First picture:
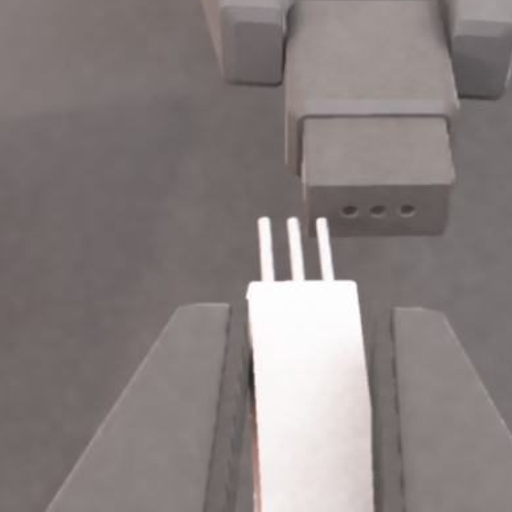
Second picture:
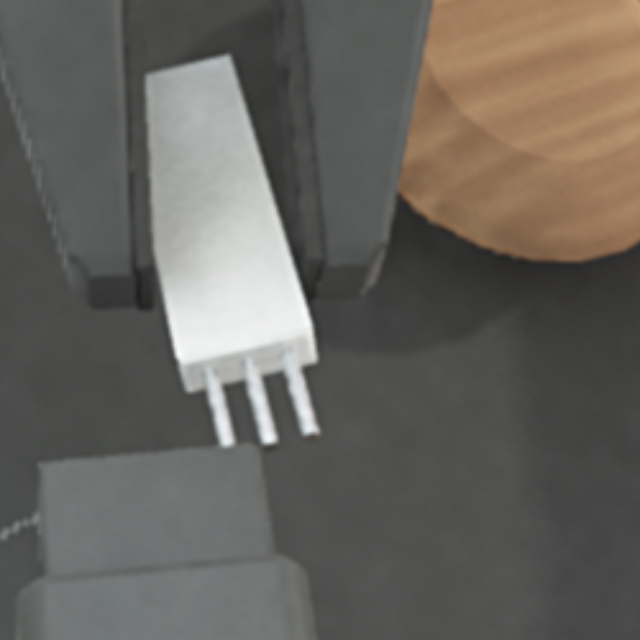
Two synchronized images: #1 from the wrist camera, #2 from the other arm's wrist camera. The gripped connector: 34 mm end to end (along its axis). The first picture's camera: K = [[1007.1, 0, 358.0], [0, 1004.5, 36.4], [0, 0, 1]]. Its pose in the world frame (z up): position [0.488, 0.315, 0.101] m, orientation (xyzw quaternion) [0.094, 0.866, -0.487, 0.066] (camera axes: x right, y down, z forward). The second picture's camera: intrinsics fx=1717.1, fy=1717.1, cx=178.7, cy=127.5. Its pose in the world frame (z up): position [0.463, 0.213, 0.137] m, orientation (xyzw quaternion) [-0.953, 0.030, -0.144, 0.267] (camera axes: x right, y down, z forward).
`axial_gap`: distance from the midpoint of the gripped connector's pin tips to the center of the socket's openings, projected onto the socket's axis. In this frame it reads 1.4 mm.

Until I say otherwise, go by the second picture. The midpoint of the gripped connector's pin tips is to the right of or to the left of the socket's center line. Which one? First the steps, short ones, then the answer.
Tip at (270, 446), socket at (148, 483)
Gap along the axis ≈ 1.4 mm
Pushed straight in, it lands at (273, 466)
Its miss has a component of 126.5 px to the right
Scale that way ≈ 16.64 px/mm
Offset = 126.5 / 16.64 = 7.6 mm
Answer: Right
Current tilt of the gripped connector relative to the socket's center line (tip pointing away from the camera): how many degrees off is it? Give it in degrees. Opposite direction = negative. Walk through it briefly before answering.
Tip at (270, 446)
30 mm back along its center line: (186, 121)
If it were straight, that would be at (213, 84)
The difference has a component of 30.8 px further from the camera
At about 9.12 px/mm, that's 30.8 / 9.12 = 3.4 mm
Its rear end leans asin(3.4 / 30) = 7° that way, so its tip points nearer to the camera
Answer: -7
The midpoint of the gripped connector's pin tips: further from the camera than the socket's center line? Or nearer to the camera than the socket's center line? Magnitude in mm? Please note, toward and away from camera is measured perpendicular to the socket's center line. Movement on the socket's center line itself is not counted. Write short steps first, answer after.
The second picture: tip at (270, 446), socket at (148, 483)
The first picture: tip at (293, 221), socket at (378, 211)
Let g be the gap along the axis, d the offset away from the second picture's camera, and s the offset to the right in the second picture
s ≈ 7.6 mm
In the second picture it looks 1.4 mm out along the axis: 0.87 g - 0.49 d + 0.02 s = 1.4
In the first picture it looks 0.2 mm out along the axis: 0.78 g + 0.61 d - 0.12 s = 0.2
Solving: g = 1.4 mm, d = 0.0 mm
Answer: 0.0 mm
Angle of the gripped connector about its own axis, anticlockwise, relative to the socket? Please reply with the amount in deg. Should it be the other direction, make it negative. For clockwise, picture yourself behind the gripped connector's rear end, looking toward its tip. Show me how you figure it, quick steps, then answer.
Across its tip, its midline runs from (222, 458) to (318, 435)
Matched to the socket, that would run from (222, 453) to (318, 439)
So it's rolled about 8° clockwise
Answer: -8
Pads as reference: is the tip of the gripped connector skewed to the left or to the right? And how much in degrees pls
7° right
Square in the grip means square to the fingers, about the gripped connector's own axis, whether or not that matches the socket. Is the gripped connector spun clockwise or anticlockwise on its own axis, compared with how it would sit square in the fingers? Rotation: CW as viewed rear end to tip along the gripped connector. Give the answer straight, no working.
Clockwise
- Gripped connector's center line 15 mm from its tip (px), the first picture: (308, 388)
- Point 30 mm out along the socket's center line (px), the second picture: (110, 112)
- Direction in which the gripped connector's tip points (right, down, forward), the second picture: [0.17, 0.66, -0.73]
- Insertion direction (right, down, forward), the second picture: [0.10, 0.75, -0.65]
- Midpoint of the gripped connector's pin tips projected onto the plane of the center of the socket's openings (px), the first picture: (293, 208)
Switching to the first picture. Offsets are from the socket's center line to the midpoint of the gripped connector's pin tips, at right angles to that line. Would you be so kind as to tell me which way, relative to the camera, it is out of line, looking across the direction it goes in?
Toward the camera
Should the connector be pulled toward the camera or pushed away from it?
pushed
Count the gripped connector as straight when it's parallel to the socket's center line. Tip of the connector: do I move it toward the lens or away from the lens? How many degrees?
Away from the lens, 7°
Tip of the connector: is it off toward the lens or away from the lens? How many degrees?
Toward the lens, 7°
